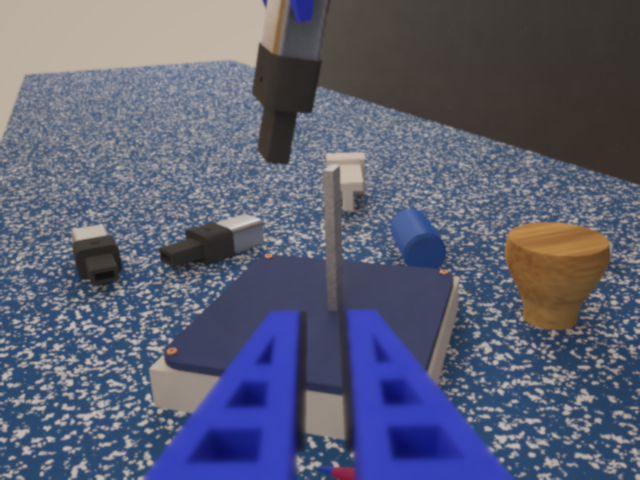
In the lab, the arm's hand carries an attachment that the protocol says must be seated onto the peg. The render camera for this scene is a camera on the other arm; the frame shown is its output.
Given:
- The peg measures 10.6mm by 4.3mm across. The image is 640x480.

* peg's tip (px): [331, 167]
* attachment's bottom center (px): [272, 157]
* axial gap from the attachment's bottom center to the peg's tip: 8 mm
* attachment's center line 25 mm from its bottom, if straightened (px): [268, 92]
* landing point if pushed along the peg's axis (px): [273, 177]
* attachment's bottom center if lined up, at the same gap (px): [331, 147]

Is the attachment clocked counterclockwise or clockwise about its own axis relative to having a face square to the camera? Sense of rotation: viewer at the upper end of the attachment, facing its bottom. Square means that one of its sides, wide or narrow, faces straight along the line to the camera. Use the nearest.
counterclockwise

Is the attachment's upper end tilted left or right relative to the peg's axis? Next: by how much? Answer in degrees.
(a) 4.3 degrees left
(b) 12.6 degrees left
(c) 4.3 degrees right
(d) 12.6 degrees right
d

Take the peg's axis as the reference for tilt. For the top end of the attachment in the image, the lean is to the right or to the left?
right

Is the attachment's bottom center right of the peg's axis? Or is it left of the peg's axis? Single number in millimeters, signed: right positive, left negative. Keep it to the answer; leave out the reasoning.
-24

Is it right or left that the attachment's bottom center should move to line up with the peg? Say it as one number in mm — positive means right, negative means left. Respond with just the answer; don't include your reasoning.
24

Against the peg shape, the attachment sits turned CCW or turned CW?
CCW

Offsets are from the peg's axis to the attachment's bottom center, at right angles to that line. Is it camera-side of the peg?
Yes.

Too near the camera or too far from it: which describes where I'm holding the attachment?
Too near the camera.

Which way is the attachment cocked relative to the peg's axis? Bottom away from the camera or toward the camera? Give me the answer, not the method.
away

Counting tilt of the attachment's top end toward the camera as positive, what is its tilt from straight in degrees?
4.9°
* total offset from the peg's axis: 27 mm
